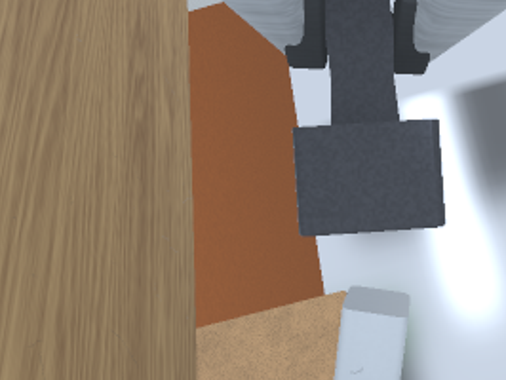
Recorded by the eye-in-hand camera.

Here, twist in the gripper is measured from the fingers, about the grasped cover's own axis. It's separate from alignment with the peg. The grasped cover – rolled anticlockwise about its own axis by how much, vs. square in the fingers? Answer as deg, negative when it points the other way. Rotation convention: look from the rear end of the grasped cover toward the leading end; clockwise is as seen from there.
0.0
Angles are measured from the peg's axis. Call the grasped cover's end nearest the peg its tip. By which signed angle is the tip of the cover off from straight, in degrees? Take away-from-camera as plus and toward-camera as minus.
-7.4°
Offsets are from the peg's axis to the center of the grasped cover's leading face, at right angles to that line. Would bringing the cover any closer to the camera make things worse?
Yes
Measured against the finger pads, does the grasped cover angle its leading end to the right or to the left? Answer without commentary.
Right
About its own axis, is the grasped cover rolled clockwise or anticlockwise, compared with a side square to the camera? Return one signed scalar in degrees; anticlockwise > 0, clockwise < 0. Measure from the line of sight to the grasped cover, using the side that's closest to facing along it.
1.5
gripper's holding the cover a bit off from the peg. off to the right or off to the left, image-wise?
to the left
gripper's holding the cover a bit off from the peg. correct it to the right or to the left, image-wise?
to the right
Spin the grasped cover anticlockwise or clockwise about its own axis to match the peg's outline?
Clockwise
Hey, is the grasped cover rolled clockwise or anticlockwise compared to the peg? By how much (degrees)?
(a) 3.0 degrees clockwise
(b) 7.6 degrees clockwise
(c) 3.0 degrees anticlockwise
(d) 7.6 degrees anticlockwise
d
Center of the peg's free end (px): [377, 300]
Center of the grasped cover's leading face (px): [370, 223]
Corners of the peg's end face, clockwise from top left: [350, 284], [410, 293], [408, 318], [341, 308]
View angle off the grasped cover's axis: 83.3 degrees
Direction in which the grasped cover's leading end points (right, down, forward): [0.07, 1.00, -0.01]
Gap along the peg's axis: 14.0 mm
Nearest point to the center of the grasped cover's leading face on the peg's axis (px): [387, 216]
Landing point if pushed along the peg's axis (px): [360, 314]
